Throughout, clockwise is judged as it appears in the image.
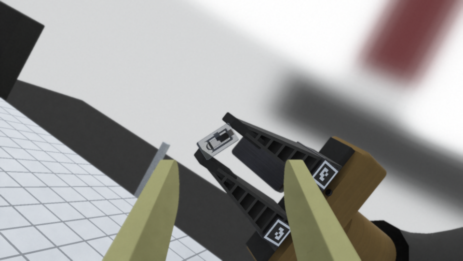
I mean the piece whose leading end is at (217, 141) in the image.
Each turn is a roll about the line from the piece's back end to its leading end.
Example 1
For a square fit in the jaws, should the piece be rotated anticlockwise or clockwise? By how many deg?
anticlockwise, 19°
